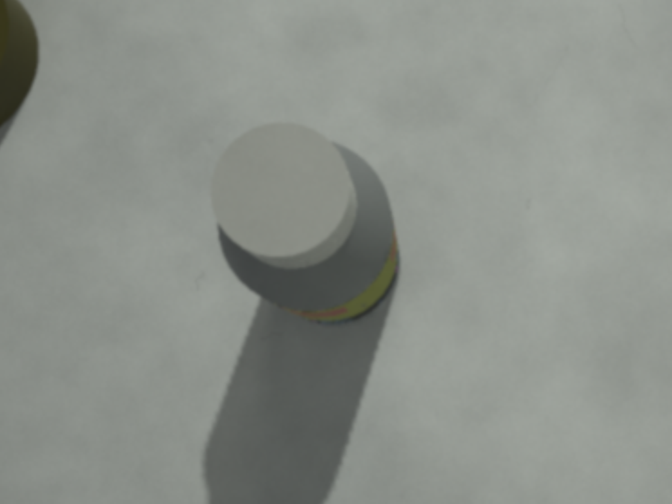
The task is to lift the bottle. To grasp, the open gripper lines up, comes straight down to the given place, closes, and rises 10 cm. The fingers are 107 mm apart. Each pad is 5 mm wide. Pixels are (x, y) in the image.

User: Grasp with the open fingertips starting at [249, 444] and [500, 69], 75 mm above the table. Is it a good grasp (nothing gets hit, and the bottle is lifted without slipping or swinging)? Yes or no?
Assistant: No
